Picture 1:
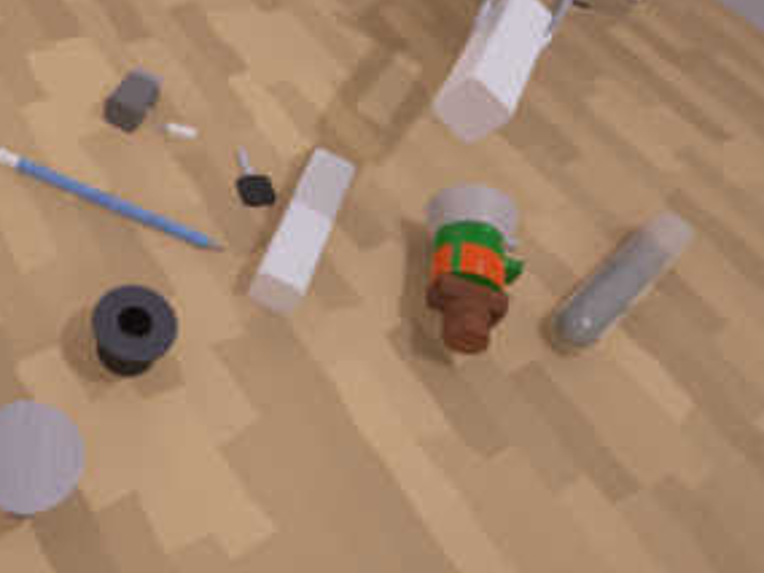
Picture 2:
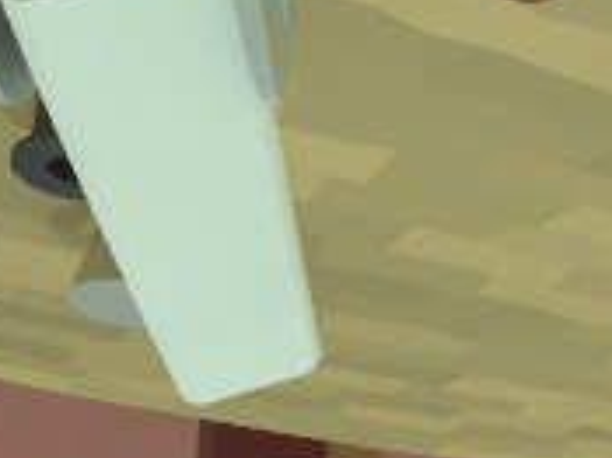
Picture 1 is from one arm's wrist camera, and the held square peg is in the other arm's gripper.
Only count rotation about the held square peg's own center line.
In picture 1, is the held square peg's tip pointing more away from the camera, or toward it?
toward

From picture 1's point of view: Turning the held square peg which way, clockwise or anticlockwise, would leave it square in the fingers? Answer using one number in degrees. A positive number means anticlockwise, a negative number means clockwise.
19

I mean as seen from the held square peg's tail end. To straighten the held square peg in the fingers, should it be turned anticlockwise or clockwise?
clockwise

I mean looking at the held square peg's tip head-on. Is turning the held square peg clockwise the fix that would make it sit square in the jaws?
no
